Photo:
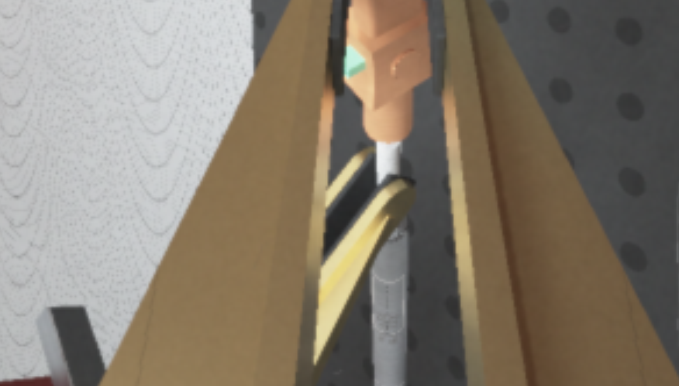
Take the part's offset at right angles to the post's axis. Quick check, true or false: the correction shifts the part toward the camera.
False
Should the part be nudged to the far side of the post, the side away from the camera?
Yes
